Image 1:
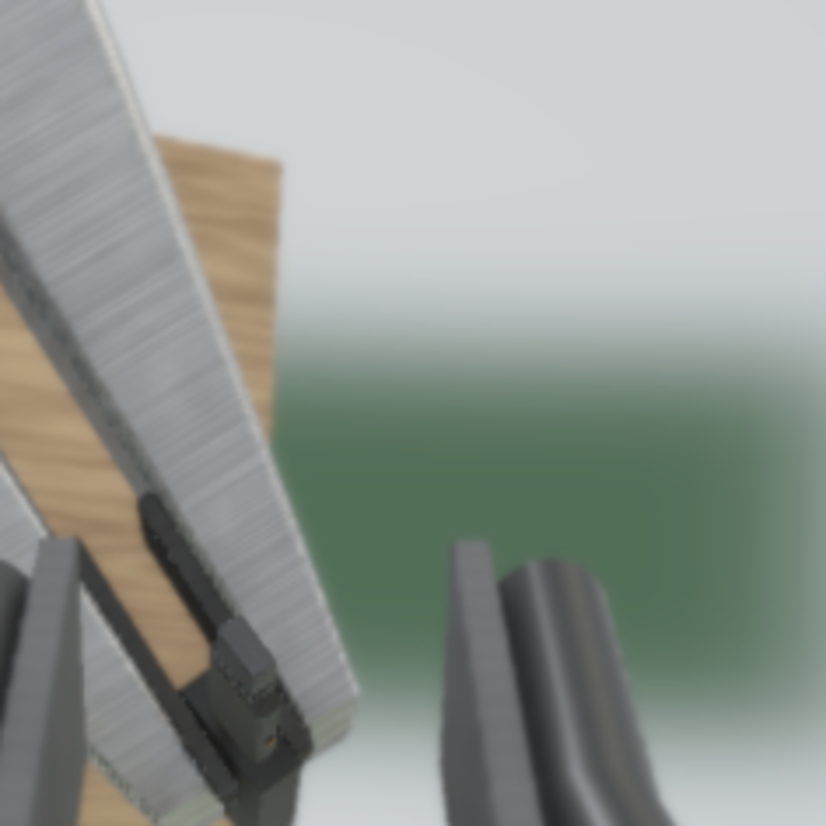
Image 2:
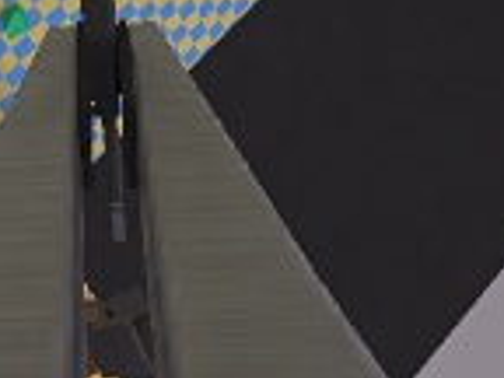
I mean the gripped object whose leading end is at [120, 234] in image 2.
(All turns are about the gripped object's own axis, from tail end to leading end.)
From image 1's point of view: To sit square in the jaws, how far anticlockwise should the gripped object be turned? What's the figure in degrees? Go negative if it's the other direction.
-5
